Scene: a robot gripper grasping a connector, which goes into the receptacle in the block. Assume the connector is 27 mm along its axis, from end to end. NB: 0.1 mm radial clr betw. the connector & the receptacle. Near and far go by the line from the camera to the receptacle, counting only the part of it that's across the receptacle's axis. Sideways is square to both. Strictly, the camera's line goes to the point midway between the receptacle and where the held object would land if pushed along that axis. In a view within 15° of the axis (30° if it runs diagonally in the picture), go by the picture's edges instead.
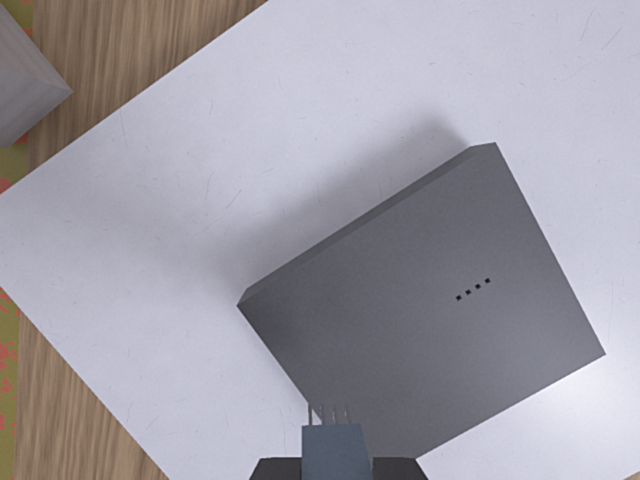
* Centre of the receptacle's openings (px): (473, 289)
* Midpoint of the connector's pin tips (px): (327, 404)
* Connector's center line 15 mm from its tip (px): (334, 464)
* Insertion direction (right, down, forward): [-0.02, -0.19, 0.98]
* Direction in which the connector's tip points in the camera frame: [-0.05, -0.20, 0.98]
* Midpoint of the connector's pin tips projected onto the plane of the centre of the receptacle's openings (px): (326, 374)
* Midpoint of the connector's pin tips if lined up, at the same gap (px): (498, 308)

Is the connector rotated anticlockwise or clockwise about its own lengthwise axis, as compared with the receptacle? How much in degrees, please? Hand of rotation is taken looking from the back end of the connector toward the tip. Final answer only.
Clockwise, 33°

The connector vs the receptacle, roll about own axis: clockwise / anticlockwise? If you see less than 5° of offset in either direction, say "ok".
Clockwise

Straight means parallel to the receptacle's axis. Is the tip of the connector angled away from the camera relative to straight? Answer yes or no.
no

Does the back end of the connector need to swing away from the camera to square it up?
No

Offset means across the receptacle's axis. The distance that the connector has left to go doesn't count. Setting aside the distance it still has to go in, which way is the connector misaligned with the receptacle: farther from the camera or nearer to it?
Farther

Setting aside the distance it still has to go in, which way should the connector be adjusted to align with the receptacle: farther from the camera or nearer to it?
Nearer

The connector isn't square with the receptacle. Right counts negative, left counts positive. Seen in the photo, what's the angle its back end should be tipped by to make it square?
2°

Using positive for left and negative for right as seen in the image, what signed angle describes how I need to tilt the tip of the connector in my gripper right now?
-2°
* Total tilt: 2°
